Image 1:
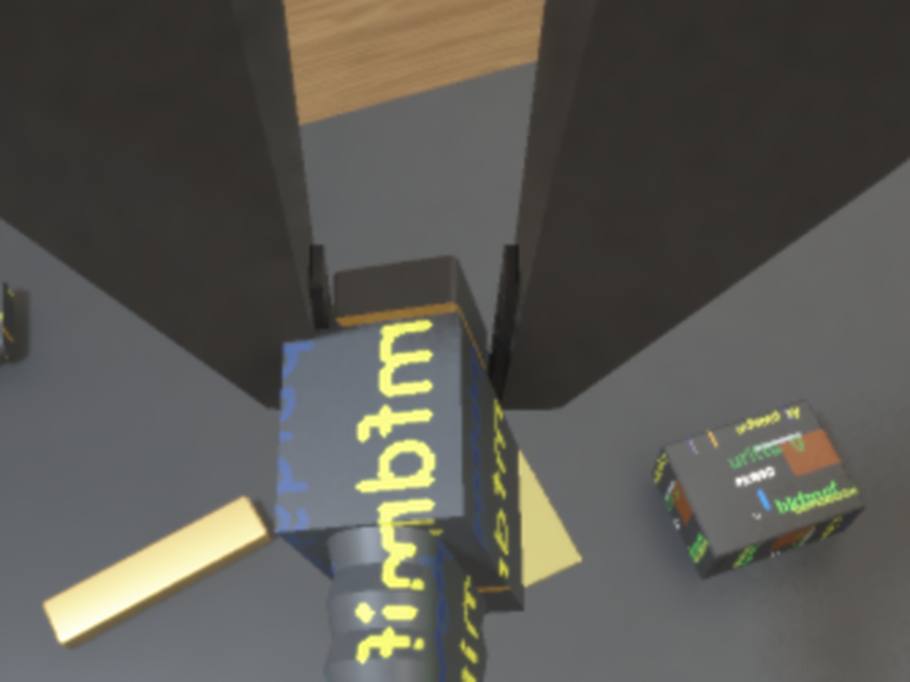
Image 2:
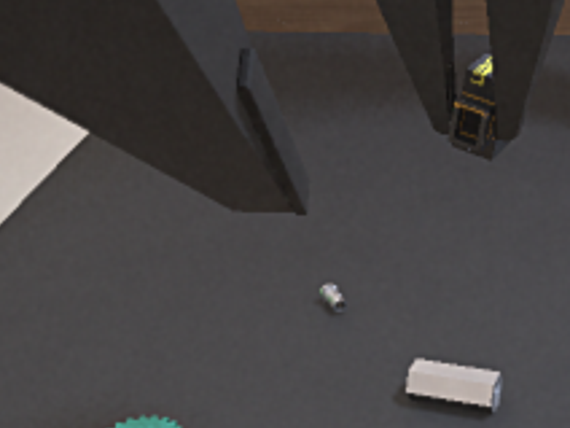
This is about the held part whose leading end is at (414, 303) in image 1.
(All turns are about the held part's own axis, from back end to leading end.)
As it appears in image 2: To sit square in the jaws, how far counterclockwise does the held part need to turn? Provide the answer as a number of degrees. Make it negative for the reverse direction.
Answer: 15

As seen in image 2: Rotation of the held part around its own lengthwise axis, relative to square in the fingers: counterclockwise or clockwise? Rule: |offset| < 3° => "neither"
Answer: clockwise
